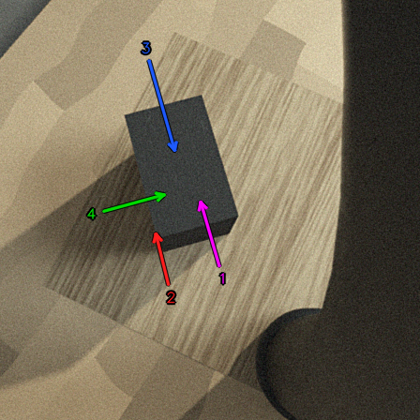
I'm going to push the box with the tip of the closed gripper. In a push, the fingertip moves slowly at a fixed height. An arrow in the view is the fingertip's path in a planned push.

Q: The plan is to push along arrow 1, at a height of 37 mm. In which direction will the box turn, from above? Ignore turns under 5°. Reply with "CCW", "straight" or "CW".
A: CCW
